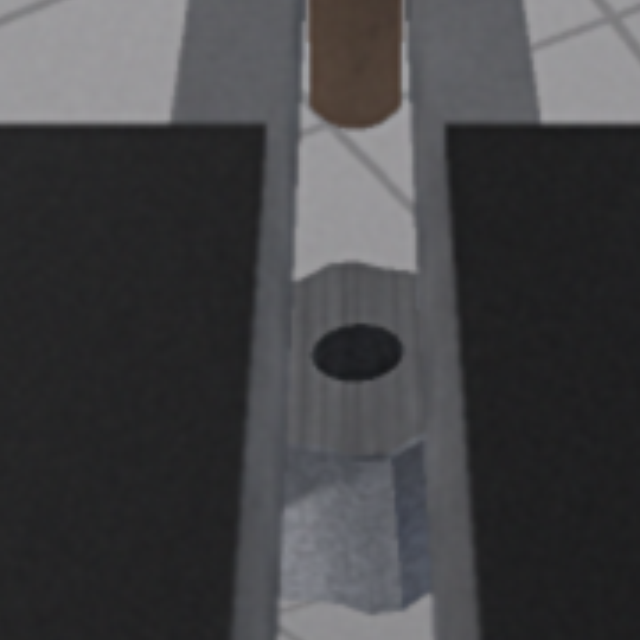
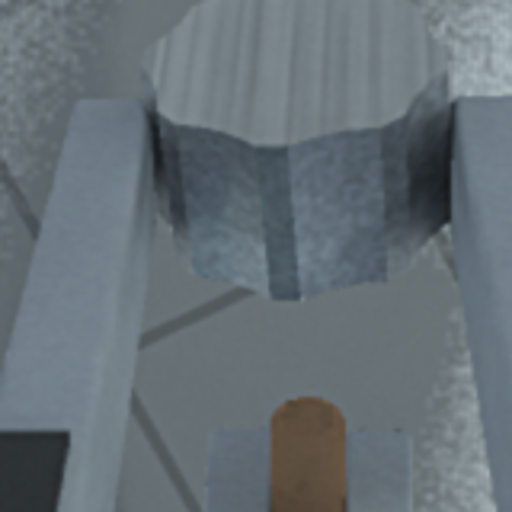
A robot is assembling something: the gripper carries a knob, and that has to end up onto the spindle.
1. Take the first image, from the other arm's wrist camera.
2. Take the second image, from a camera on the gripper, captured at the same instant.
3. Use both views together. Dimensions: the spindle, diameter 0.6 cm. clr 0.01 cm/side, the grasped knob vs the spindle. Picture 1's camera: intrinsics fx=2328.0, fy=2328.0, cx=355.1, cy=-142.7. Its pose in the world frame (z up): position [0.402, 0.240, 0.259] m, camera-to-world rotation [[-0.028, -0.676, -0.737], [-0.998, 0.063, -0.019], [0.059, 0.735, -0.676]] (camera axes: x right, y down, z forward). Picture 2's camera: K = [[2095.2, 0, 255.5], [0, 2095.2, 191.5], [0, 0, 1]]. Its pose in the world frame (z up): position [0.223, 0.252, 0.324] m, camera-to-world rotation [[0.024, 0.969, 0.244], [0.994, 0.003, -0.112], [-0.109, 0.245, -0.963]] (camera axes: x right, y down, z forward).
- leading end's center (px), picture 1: [357, 352]
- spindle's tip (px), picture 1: [355, 115]
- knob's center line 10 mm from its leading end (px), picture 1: [366, 467]
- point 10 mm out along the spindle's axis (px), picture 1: [355, 253]
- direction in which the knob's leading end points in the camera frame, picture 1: [-0.06, -0.90, -0.44]
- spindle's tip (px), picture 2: [307, 417]
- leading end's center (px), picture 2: [306, 211]
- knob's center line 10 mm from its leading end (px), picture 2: [296, 97]
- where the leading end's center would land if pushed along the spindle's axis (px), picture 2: [307, 388]
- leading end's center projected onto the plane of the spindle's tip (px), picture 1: [357, 95]

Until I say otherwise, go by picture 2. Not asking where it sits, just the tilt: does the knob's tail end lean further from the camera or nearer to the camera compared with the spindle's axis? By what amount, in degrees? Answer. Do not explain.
7° further

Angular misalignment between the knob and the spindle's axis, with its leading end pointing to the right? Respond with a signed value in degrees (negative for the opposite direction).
+3

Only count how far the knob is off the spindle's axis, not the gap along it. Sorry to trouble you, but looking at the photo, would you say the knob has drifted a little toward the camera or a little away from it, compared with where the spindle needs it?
away

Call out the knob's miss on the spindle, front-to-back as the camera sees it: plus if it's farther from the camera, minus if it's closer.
+3.1 mm

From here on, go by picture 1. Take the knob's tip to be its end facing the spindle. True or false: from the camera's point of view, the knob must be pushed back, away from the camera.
False

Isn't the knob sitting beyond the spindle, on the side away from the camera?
Yes

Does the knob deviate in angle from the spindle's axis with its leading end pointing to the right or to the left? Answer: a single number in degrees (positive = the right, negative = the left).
-4

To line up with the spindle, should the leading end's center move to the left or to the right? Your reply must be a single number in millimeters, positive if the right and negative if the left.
-0.1
